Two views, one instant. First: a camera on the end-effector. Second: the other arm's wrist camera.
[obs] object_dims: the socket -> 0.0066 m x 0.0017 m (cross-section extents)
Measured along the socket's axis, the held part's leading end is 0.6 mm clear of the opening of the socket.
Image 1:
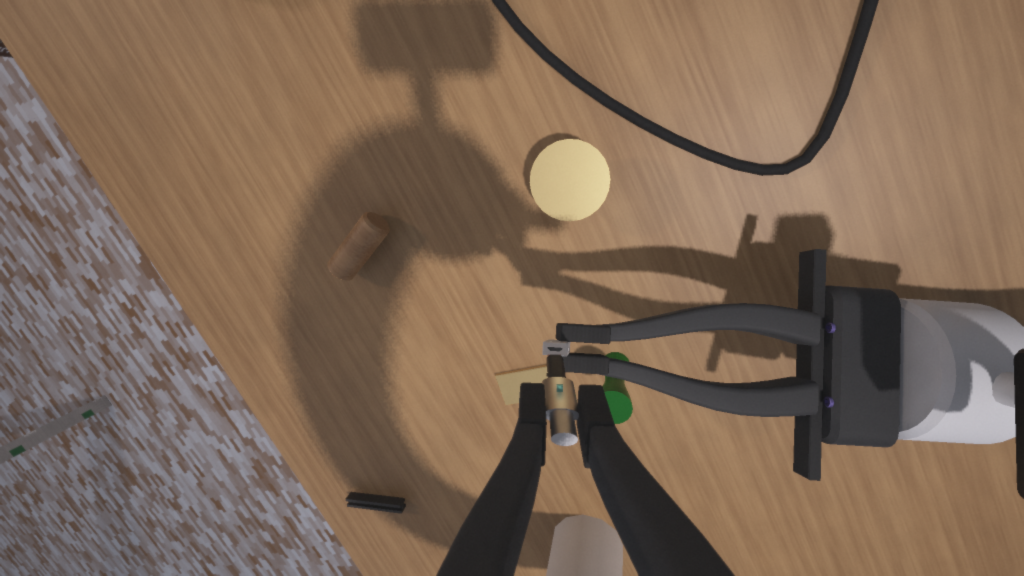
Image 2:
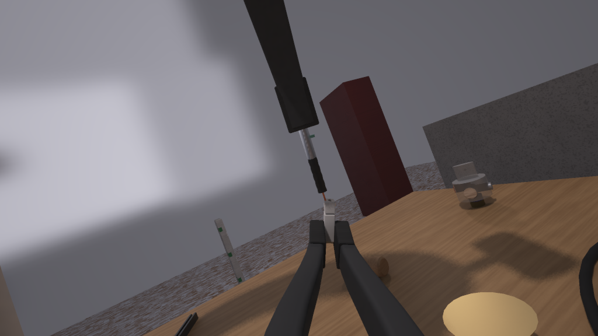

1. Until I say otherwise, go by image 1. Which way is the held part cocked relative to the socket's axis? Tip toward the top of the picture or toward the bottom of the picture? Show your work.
Tip at (554,355)
50 mm back along its center line: (561,417)
If it were straight, that would be at (540,367)
The difference has a component of 50.9 px toward the bottom of the picture
At about 3.12 px/mm, that's 50.9 / 3.12 = 16.3 mm
Its back end leans asin(16.3 / 50) = 19° that way, so its tip points toward the top of the picture
Answer: up

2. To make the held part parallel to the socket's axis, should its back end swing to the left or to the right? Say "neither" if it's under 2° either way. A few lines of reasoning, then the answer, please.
Tip at (554,355)
50 mm back along its center line: (561,417)
If it were straight, that would be at (540,367)
The difference has a component of 19.7 px to the right
At about 3.08 px/mm, that's 19.7 / 3.08 = 6.4 mm
Its back end leans asin(6.4 / 50) = 7° that way, so its tip points to the left
Answer: left

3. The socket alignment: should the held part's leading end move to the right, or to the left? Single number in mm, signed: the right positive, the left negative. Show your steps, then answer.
Tip at (554,355), socket at (554,349)
Gap along the axis ≈ 0.6 mm
Pushed straight in, it lands at (554,355)
Its miss has a component of 0.6 px to the left
Scale that way ≈ 2.31 px/mm
Offset = 0.6 / 2.31 = 0.3 mm
Answer: 0.3

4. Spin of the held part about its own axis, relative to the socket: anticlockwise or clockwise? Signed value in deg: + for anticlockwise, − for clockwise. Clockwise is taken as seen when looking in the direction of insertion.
1

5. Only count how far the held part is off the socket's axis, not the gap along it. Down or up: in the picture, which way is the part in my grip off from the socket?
down
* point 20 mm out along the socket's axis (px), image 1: (550,352)
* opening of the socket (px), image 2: (329,200)
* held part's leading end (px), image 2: (325,199)
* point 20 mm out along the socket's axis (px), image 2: (330,165)
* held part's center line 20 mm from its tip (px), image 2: (314,166)
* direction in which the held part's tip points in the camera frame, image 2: [0.31, 0.93, 0.20]
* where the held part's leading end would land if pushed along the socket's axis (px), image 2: (324,200)

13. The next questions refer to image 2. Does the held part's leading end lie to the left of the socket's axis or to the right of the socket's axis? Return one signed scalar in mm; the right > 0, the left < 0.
-2.6

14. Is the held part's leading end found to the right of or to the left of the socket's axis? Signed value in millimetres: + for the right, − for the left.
-2.6

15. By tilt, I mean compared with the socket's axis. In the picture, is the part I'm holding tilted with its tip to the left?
No

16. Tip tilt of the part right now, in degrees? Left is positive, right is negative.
-18°
